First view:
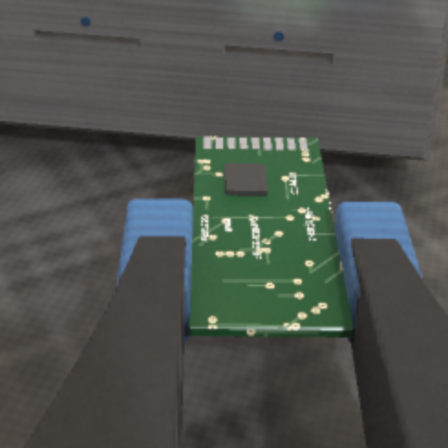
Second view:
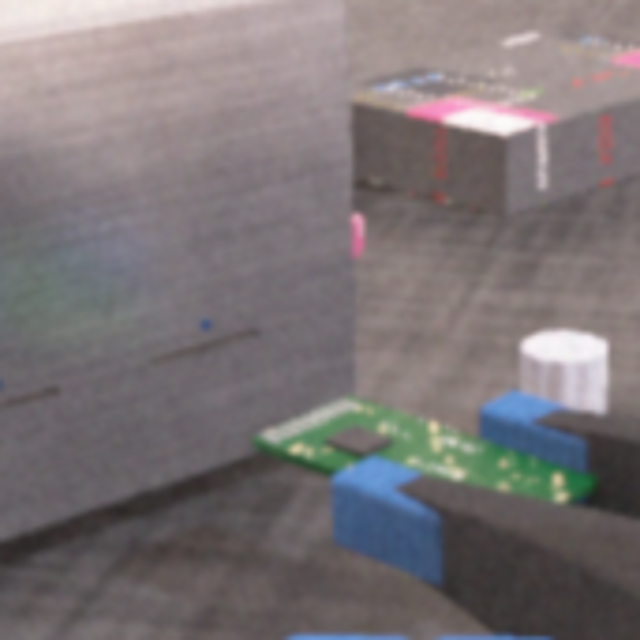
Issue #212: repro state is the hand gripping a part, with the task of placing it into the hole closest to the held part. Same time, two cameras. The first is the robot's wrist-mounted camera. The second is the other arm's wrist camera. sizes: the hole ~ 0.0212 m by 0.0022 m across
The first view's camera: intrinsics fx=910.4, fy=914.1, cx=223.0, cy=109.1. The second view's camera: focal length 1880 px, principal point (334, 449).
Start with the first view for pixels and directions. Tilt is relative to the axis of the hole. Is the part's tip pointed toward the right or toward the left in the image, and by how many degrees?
Toward the left, 7°

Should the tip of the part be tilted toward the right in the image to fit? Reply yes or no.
yes

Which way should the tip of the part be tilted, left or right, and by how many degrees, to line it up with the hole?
Right, 7 degrees

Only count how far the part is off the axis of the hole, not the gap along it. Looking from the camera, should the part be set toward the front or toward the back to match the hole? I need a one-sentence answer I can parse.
It should be set toward the front.

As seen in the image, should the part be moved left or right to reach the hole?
Right
